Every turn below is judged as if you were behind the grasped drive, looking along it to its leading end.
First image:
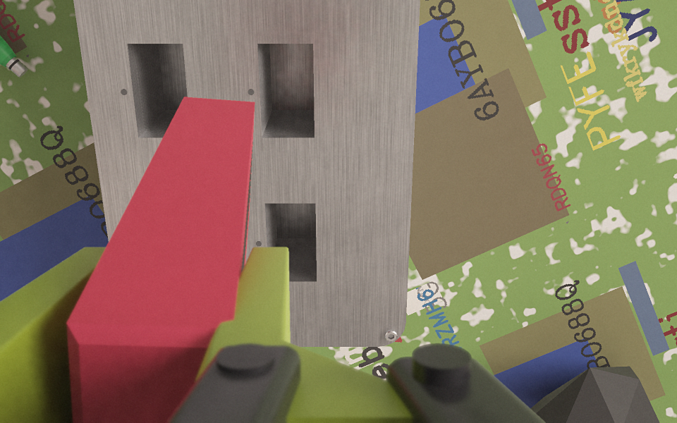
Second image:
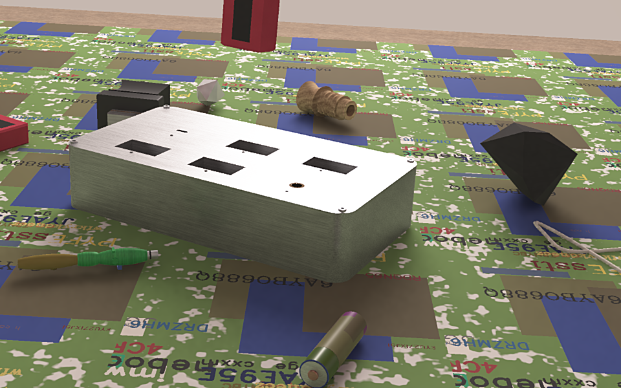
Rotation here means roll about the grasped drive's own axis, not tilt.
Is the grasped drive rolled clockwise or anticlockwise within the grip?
Clockwise
